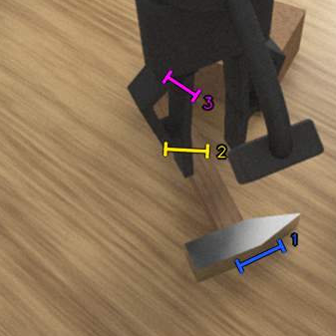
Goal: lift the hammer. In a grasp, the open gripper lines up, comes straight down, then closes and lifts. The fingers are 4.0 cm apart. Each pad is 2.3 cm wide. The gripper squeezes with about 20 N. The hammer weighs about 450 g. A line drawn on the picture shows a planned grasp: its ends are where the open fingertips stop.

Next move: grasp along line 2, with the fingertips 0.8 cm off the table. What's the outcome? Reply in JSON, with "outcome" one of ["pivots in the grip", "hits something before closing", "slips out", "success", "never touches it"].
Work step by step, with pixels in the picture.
Open fingertips: [165, 149] and [207, 151]
Way in: a finger hits the hammer at [206, 153].
Answer: {"outcome": "hits something before closing"}
